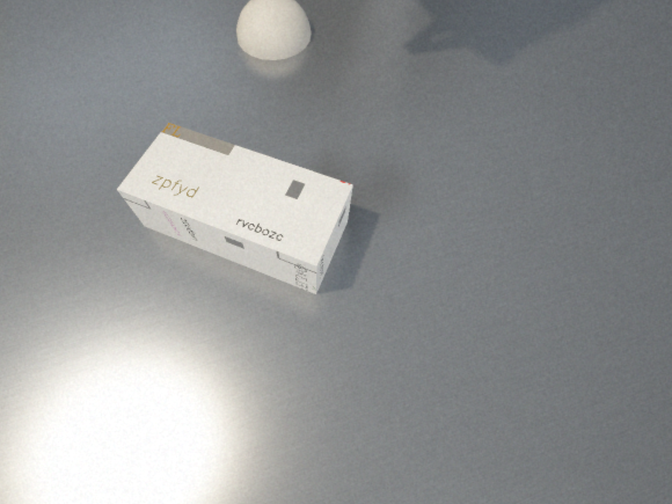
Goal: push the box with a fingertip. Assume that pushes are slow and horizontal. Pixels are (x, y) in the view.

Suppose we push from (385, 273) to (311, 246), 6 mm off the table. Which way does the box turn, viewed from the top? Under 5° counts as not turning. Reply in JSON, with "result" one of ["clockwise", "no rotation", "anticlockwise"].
{"result": "no rotation"}
